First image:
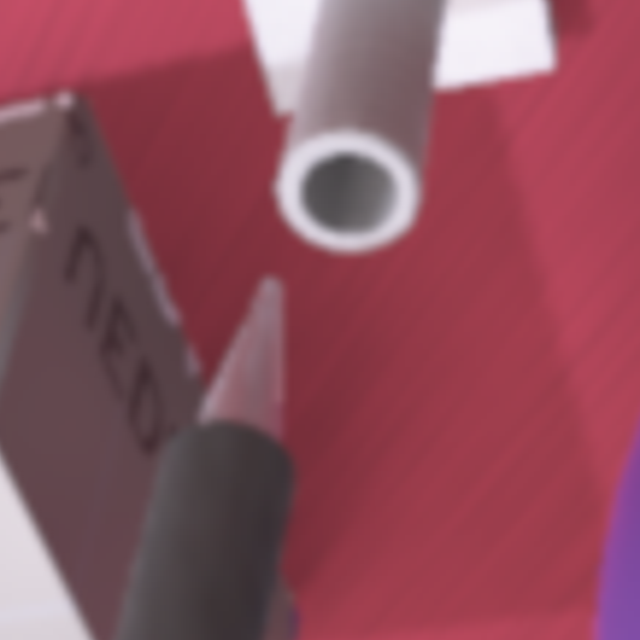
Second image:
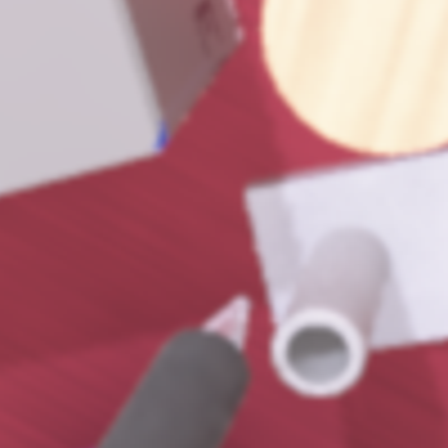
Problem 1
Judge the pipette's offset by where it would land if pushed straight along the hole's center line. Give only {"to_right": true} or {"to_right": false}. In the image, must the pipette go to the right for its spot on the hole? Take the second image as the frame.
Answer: {"to_right": true}
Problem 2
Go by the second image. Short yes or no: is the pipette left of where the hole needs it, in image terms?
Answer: Yes
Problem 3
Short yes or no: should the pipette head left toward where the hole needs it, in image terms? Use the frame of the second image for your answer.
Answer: No
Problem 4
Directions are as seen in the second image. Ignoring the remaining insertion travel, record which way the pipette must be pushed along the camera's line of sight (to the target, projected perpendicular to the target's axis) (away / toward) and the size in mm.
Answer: Away, 2.5 mm
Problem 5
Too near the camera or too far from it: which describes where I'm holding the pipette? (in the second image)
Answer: Too near the camera.
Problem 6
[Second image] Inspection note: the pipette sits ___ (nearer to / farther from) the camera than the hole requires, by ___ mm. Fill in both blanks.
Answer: Nearer to, 2.5 mm
